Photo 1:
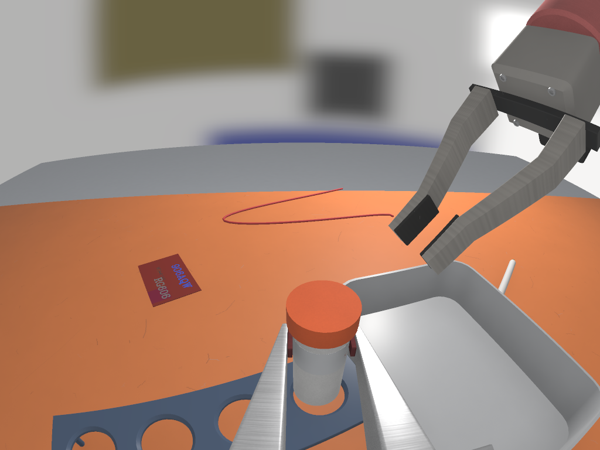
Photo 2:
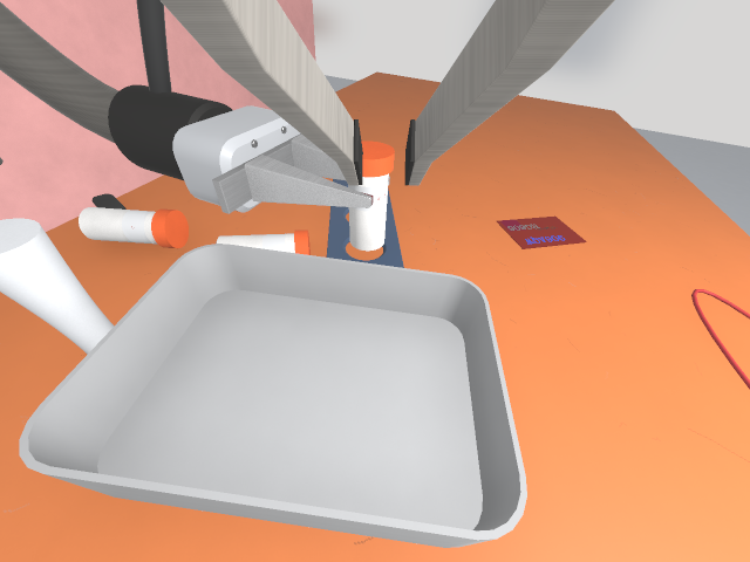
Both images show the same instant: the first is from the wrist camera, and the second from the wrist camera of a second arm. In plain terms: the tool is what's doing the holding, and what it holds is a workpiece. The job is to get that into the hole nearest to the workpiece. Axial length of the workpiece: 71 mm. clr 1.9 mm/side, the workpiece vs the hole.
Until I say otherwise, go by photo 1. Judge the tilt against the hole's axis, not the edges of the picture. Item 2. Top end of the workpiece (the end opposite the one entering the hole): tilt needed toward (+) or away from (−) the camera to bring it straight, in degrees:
-3°
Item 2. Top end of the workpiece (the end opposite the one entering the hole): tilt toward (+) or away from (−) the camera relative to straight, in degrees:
3°
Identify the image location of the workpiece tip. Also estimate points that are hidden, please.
(316, 386)
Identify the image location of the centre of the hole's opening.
(319, 392)
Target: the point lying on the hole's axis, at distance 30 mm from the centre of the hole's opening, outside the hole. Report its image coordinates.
(322, 362)
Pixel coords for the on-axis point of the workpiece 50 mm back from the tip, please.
(321, 334)
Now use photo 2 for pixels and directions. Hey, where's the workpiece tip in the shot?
(367, 241)
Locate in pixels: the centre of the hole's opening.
(364, 246)
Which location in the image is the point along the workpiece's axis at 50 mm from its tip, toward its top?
(368, 181)
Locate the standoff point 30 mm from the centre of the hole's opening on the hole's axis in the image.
(366, 214)
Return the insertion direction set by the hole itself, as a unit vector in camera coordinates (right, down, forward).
[-0.08, 0.70, 0.71]
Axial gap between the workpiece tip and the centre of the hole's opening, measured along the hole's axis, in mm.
4.1 mm
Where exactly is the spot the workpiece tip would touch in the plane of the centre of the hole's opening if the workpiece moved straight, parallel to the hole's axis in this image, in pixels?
(367, 245)
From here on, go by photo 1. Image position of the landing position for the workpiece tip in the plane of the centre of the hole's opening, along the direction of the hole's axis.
(316, 390)
